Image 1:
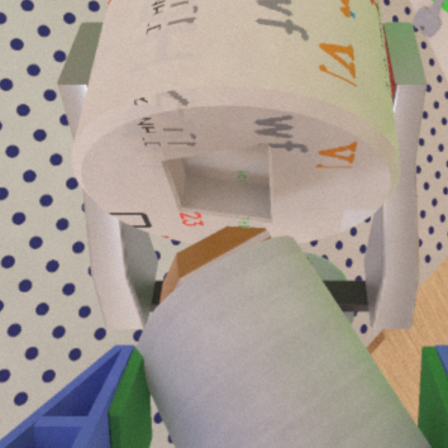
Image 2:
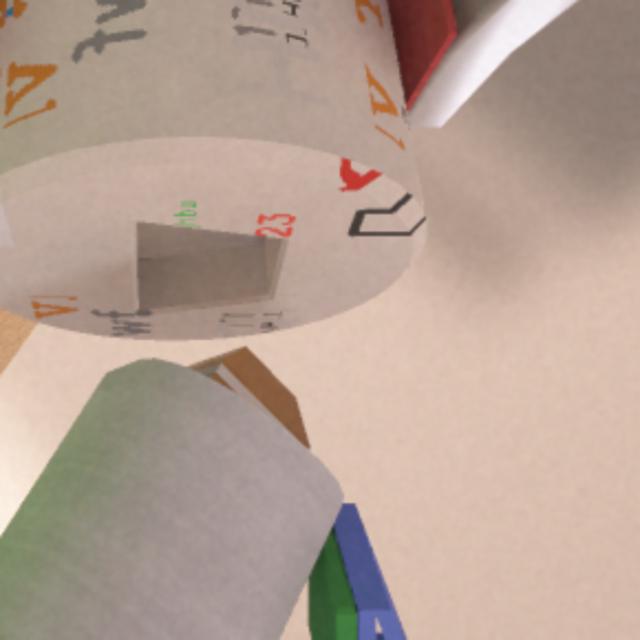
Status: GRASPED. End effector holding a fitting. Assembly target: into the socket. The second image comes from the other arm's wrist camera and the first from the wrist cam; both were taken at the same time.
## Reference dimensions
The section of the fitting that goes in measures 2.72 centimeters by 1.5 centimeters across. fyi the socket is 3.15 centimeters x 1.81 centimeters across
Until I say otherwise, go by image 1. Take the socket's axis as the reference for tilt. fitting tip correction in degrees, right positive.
32
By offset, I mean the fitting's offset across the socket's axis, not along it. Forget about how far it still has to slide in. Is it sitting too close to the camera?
No
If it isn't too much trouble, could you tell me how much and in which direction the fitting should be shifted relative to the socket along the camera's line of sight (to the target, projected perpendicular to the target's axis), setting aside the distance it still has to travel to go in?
0.8 mm toward the camera
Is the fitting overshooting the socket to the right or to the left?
left
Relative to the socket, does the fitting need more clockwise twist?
No.
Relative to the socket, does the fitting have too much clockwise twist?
Yes.
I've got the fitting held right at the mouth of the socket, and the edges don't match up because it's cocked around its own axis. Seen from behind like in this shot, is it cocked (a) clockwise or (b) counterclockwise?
a
